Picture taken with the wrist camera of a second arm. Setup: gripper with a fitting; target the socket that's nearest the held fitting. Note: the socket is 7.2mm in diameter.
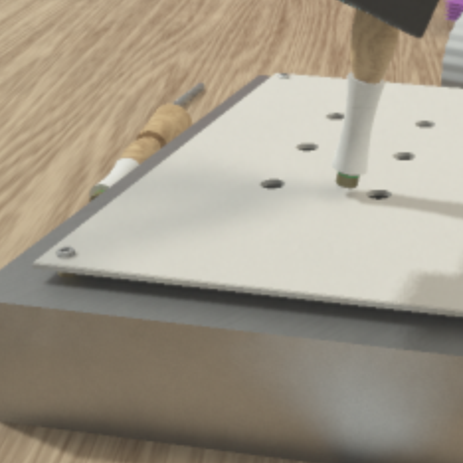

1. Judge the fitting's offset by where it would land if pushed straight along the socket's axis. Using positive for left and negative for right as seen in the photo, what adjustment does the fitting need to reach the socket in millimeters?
-8.9 mm

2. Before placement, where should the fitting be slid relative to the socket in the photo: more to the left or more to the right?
It should be slid more to the right.

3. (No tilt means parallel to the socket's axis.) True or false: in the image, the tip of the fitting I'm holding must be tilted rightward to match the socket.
True

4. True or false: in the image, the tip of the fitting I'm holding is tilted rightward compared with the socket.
False

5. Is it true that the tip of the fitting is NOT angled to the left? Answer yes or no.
no
